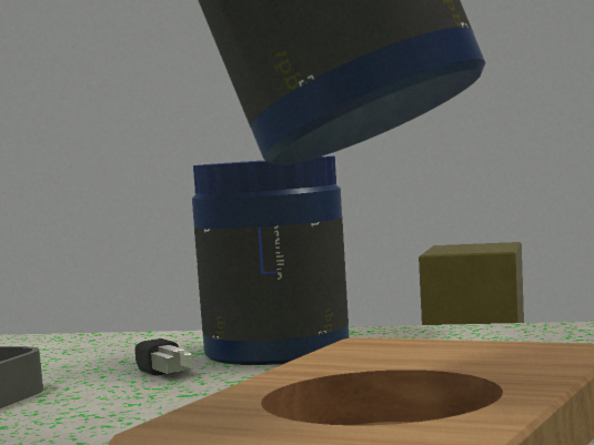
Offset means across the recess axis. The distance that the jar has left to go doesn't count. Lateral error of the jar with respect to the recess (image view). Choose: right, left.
Right
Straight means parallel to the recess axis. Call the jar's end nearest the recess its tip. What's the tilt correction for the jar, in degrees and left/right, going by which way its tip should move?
19° left
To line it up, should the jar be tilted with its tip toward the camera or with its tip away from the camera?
Tilt it 8° with its tip away from the camera.
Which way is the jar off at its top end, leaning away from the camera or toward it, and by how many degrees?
Away from the camera, 8°
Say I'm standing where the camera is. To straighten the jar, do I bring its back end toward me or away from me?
Toward
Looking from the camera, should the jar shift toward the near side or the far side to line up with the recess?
Near side
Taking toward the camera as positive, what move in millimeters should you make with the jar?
5.6 mm
